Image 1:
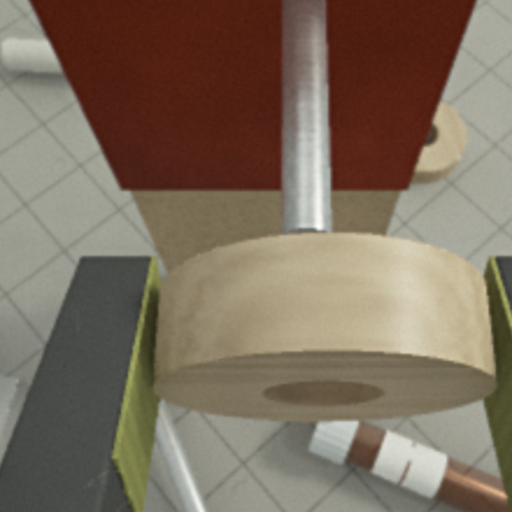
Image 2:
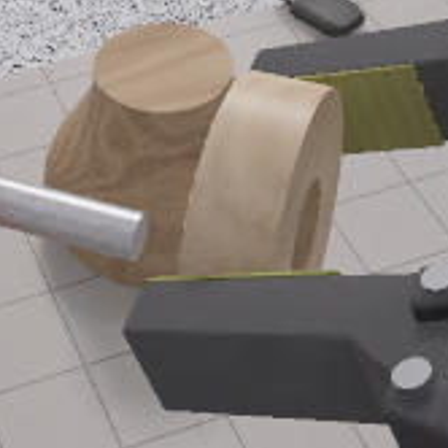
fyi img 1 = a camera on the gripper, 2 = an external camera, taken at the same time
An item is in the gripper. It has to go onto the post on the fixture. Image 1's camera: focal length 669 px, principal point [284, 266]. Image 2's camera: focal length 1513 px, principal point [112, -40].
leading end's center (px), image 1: [320, 299]
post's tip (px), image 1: [306, 238]
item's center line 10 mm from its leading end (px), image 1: [322, 372]
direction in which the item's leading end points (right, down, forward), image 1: [0.00, -0.92, 0.38]
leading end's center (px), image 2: [222, 211]
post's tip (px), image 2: [139, 237]
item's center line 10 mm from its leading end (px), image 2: [287, 226]
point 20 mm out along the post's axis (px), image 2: [265, 270]
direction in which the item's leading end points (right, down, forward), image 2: [-0.93, -0.18, 0.33]
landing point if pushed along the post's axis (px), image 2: [142, 190]
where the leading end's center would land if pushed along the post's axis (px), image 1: [319, 214]
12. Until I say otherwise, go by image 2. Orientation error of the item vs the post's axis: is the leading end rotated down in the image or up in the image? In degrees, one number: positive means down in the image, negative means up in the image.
1
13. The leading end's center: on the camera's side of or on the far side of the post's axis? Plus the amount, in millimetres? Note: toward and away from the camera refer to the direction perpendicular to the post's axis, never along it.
5.2 mm to the camera's side
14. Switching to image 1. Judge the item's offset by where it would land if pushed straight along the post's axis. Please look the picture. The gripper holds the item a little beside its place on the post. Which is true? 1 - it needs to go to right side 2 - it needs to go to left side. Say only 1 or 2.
2
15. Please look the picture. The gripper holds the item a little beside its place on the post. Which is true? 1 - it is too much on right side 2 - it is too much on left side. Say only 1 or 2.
1
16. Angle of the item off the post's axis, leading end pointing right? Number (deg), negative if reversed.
0
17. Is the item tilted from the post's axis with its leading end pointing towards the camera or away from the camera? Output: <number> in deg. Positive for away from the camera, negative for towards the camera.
1
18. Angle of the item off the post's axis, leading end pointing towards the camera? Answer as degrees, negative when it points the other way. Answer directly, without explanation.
-1
